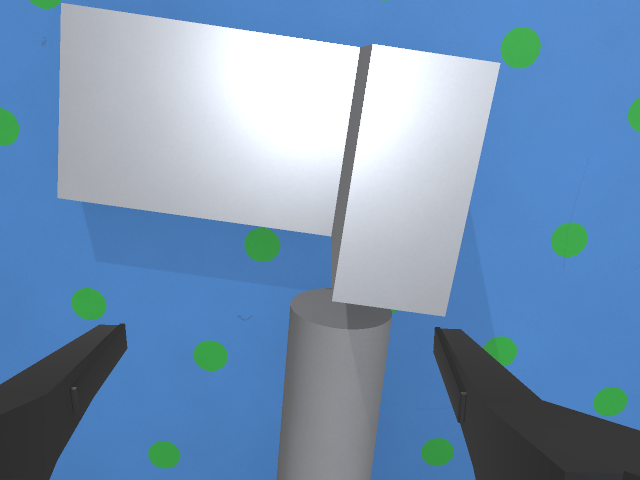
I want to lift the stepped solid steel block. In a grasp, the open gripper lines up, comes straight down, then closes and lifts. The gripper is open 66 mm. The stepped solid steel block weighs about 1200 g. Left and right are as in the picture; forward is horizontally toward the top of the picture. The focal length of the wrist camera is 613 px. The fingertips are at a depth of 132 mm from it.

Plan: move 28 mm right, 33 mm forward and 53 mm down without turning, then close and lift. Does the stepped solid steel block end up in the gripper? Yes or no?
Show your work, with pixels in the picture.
Open fingertips: (275, 148) and (510, 150)
Their height above the table: 18 mm
Way in: clear.
The fingers overlap it by 48 mm from their tips.
Width at the pads: 25 mm
Once gripped, the pads press on it about 5° from head-on.
Weight: about 1200 g
Center of mass: (308, 144), 23 mm horizontally from the middle of where it's gripped
The pads can hold that.
Answer: Yes

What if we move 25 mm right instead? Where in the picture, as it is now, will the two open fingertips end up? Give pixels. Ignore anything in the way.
(243, 336) and (552, 340)

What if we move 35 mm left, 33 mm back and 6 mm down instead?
(3, 448) and (277, 452)

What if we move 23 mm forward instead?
(116, 233) and (439, 236)

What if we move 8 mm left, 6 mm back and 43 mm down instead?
(150, 288) and (381, 291)

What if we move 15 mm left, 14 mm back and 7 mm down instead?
(76, 376) and (358, 380)
